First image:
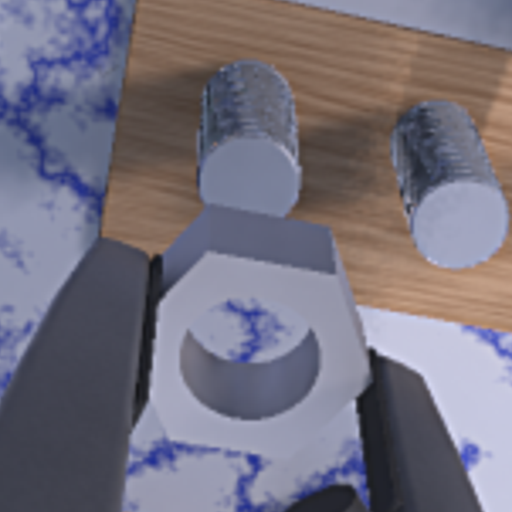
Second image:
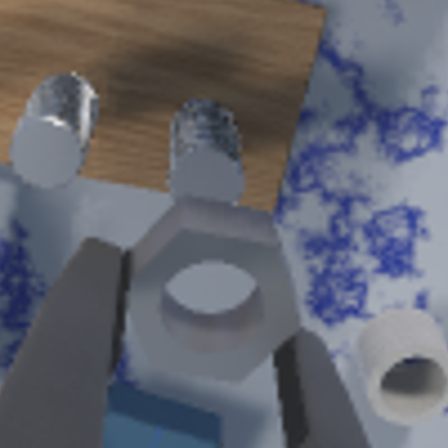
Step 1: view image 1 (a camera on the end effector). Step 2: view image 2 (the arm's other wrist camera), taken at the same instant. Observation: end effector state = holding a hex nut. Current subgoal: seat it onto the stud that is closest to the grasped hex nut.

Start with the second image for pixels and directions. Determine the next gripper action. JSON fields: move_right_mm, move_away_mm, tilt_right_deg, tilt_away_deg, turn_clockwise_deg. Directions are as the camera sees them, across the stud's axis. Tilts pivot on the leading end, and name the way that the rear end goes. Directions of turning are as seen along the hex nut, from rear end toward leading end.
{"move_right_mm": 0.1, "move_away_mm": -0.1, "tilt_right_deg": 0, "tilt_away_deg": 0, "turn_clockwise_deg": 0}
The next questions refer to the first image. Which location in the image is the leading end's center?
(249, 306)
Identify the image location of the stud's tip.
(248, 183)
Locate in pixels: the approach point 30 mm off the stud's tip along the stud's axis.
(249, 274)
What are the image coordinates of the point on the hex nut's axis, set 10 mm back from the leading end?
(250, 345)
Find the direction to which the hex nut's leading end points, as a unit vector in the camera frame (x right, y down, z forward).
[-0.07, -0.53, 0.85]
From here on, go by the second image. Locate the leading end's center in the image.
(210, 270)
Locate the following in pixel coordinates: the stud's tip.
(206, 183)
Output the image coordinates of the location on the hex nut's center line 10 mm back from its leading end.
(211, 298)
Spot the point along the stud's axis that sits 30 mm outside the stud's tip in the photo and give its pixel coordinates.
(209, 246)
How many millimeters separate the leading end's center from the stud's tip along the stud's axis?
39.1 mm
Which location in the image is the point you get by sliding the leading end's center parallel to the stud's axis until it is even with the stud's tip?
(206, 184)
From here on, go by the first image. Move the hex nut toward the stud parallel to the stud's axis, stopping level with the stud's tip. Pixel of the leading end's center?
(248, 183)
